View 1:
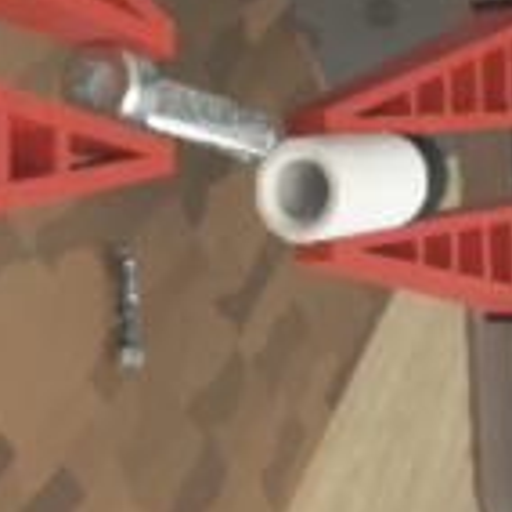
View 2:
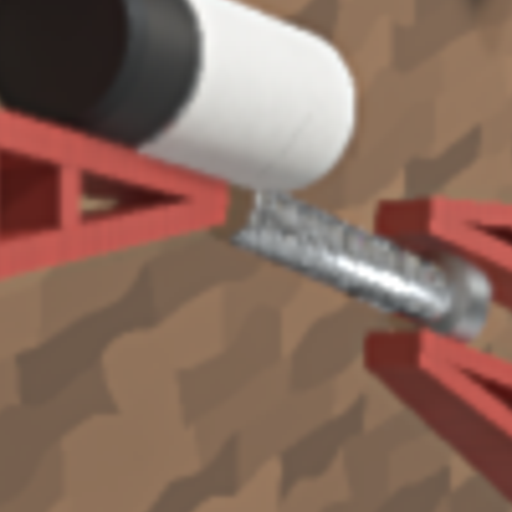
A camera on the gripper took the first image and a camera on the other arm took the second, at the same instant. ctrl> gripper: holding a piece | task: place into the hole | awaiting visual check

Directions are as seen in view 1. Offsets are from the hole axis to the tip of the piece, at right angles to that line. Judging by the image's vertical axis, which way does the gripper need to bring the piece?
Down

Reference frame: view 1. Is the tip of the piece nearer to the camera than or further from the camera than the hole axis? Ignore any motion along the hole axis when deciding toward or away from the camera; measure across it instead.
further

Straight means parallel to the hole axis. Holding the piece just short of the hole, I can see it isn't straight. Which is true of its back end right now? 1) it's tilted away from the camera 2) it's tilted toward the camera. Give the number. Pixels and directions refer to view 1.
2

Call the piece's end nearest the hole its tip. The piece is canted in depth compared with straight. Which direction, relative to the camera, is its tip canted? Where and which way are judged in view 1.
Away from the camera

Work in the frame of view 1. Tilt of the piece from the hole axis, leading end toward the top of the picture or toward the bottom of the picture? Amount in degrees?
8.8 degrees down
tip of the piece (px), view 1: x=254, y=135
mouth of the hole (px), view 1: x=296, y=190
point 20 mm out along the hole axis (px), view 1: x=192, y=202
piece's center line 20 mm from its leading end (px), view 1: x=164, y=106
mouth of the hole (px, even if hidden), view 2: x=282, y=112
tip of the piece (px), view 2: x=228, y=204
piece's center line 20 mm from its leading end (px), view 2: x=374, y=271
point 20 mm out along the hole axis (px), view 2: x=400, y=151
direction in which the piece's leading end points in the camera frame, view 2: [-0.51, -0.16, -0.85]
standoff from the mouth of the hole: 1 mm
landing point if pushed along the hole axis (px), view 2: x=225, y=203
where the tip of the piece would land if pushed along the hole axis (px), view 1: x=257, y=135
